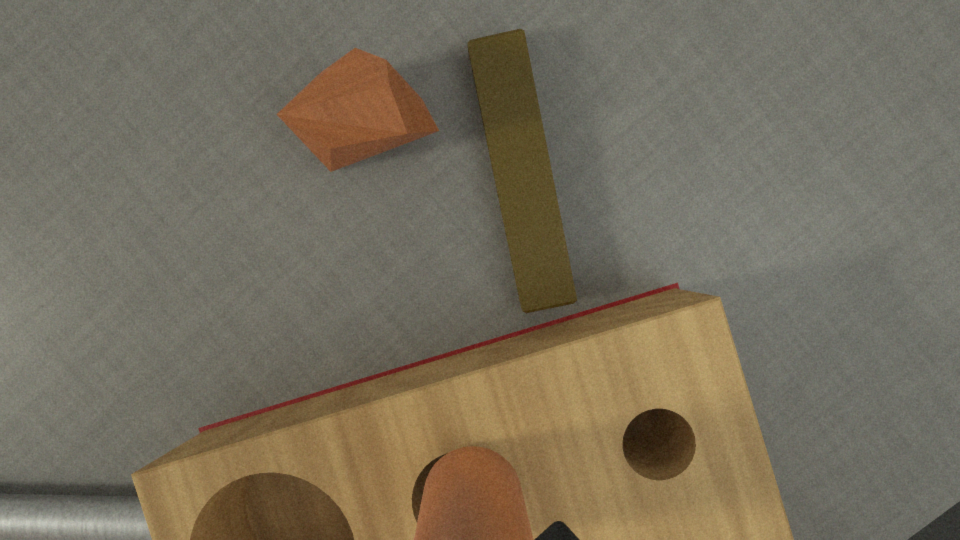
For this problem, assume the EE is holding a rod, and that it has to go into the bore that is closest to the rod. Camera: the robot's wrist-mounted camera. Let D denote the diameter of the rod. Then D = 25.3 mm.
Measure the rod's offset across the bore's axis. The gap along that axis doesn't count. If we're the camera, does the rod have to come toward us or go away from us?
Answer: away from us
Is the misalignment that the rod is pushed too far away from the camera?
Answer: No
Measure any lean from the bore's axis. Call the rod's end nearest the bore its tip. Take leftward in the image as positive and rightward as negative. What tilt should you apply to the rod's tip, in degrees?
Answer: -3°
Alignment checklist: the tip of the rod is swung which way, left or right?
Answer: left
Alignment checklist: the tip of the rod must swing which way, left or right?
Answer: right
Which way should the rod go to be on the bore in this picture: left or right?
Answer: left
